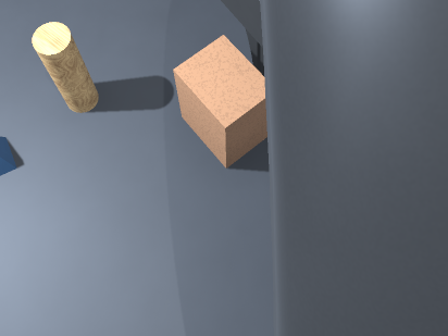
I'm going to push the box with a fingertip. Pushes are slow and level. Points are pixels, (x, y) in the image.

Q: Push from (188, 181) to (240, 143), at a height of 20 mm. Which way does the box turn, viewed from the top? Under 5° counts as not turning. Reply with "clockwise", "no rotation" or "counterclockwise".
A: counterclockwise

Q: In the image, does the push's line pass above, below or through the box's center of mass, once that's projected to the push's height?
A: Below it

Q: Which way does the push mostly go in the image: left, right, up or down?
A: right
